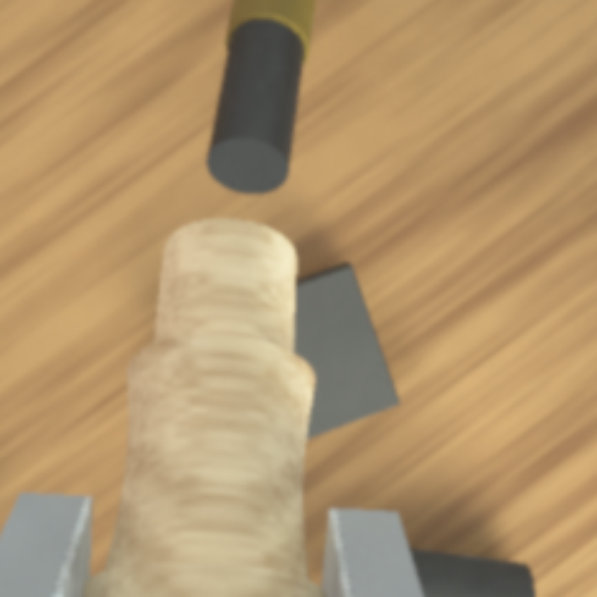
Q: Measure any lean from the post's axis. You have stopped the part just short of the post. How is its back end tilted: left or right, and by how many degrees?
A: Right, 4°
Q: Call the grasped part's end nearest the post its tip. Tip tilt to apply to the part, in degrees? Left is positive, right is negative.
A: -4°
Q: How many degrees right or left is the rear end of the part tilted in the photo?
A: 4° right.
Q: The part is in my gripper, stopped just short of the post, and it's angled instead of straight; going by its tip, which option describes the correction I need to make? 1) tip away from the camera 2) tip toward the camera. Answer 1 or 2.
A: 1
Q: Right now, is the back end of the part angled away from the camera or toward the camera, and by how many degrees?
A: Away from the camera, 4 degrees
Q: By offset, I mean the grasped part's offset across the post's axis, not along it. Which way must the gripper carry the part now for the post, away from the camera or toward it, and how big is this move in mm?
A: Away from the camera, 4.7 mm.
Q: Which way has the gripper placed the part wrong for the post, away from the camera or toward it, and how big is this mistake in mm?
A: Toward the camera, 4.7 mm.
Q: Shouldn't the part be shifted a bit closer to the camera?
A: No
